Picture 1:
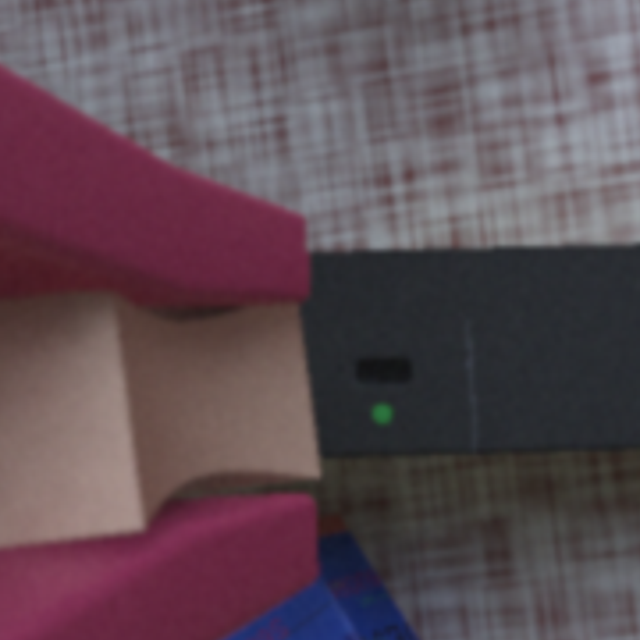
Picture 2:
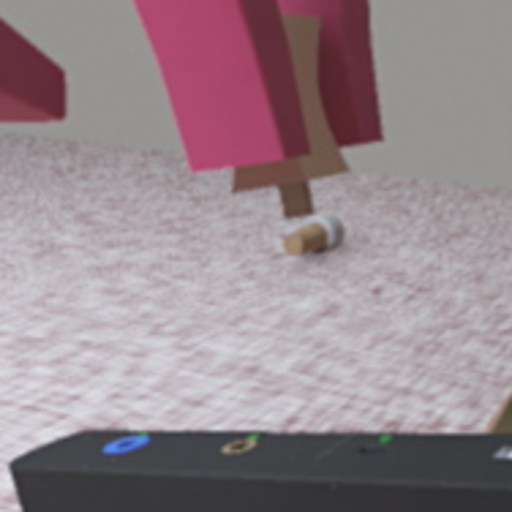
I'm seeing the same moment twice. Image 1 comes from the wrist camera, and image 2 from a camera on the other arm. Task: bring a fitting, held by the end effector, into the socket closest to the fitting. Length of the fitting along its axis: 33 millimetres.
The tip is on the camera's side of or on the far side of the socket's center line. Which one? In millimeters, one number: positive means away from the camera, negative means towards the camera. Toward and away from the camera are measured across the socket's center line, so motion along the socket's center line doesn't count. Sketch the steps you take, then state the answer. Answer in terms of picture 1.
Picture 1: tip at (244, 389), socket at (382, 371)
Picture 2: tip at (300, 216), socket at (372, 449)
Let g be the gap along the axis, d the offset away from picture 1's camera, and s the offset downward in picture 1
s ≈ 0.4 mm
In picture 1 it looks 10.6 mm out along the axis: 0.35 g + 0.94 d = 10.6
In picture 2 it looks 42.9 mm out along the axis: 0.95 g - 0.17 d + 0.26 s = 42.9
Solving: g = 44.1 mm, d = -5.2 mm
So: -5.2
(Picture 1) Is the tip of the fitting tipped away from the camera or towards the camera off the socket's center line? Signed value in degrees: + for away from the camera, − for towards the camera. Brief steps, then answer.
Tip at (244, 389)
30 mm back along its center line: (32, 419)
If it were straight, that would be at (26, 412)
The difference has a component of 5.0 px towards the camera
At about 15.81 px/mm, that's 5.0 / 15.81 = 0.3 mm
Its tail end leans asin(0.3 / 30) = 1° that way, so its tip points away from the camera
So: 1
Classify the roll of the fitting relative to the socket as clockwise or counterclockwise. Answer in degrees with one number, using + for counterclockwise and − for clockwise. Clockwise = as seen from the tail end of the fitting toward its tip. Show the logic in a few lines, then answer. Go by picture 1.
Across its tip, its midline runs from (242, 374) to (246, 404)
Matched to the socket, that would run from (244, 374) to (245, 404)
So it's rolled about 5° counterclockwise
So: 5
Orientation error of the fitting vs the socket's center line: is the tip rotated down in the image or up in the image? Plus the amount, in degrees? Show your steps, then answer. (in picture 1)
Tip at (244, 389)
30 mm back along its center line: (32, 419)
If it were straight, that would be at (26, 412)
The difference has a component of 7.7 px down in the image
At about 15.64 px/mm, that's 7.7 / 15.64 = 0.5 mm
Its tail end leans asin(0.5 / 30) = 1° that way, so its tip points up in the image
So: Up, 1 degree
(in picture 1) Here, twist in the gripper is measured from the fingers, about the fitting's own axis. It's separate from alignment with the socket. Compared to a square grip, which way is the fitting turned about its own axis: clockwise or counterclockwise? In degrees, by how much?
Counterclockwise, 5 degrees
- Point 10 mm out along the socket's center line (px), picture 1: (345, 375)
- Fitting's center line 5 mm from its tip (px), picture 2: (294, 188)
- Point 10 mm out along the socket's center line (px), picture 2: (361, 398)
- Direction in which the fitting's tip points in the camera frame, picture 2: [0.17, 0.97, 0.20]
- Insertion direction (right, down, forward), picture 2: [0.16, 0.96, 0.22]
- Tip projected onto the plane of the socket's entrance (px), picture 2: (349, 448)
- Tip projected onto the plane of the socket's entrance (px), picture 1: (431, 370)
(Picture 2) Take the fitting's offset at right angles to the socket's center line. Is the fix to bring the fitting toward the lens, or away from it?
Toward the lens, 3.3 mm.
